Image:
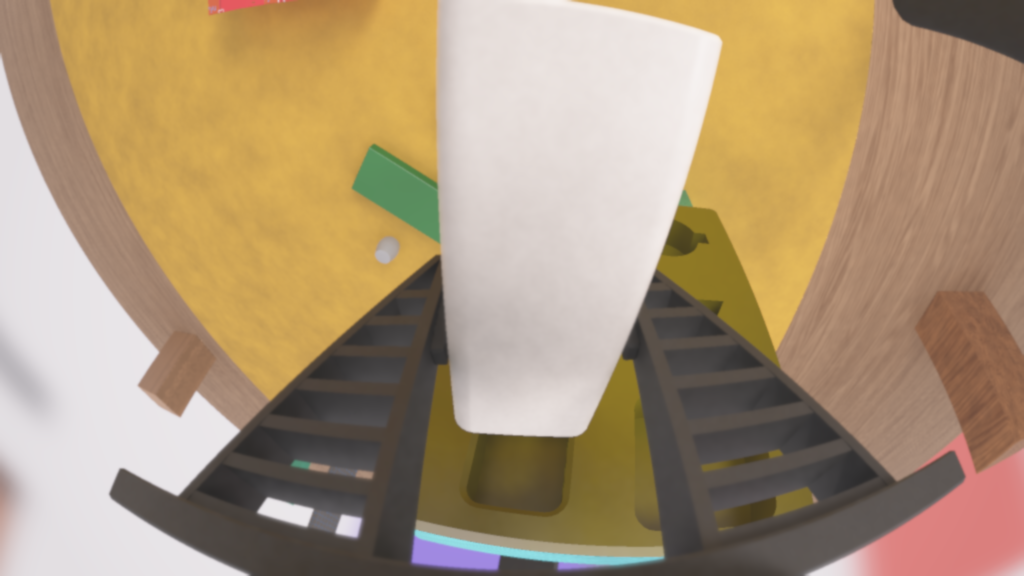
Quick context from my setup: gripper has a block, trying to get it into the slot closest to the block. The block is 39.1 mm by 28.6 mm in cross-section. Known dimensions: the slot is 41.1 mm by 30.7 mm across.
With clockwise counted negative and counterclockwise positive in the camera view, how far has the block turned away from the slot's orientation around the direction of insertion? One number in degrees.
+8°
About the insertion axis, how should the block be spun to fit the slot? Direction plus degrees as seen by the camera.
CW 8°
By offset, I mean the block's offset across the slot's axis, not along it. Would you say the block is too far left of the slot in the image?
No
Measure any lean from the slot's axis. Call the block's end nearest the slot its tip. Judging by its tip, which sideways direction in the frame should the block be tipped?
Right
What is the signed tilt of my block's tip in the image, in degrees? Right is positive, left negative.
-7°
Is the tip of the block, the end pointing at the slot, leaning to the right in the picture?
No
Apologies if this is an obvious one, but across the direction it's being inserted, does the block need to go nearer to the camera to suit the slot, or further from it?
nearer
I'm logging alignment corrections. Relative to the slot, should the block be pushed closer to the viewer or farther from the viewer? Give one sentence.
It should be pushed closer to the viewer.
